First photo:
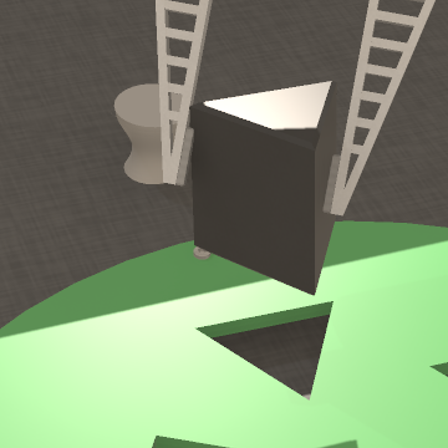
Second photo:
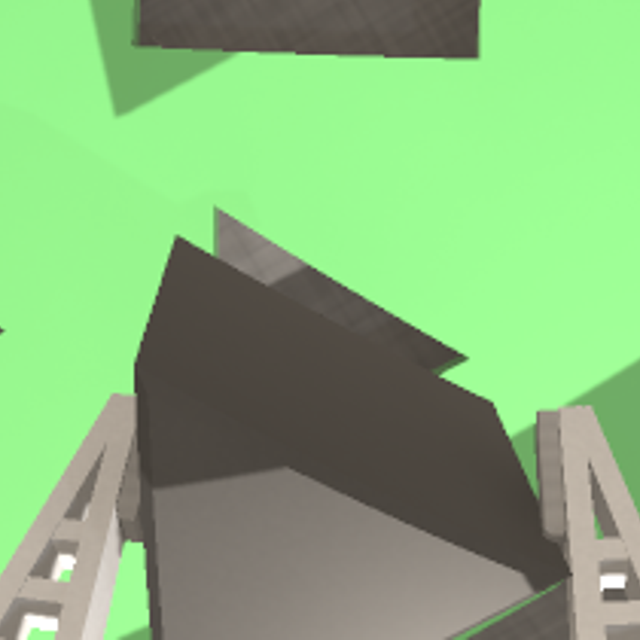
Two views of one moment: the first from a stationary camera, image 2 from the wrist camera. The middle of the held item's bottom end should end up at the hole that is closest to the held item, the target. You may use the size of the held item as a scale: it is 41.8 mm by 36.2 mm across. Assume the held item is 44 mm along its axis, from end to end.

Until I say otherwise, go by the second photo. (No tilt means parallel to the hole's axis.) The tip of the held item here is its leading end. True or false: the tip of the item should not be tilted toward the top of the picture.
True

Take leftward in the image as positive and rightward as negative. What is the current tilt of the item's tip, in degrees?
5°

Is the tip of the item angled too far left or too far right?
Too far left

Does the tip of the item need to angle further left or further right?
Further right

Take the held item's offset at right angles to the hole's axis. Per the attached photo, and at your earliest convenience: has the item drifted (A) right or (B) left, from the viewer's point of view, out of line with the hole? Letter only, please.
A

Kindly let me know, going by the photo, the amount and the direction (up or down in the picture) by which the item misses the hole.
Up, 1.1 mm

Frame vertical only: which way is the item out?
Toward the top
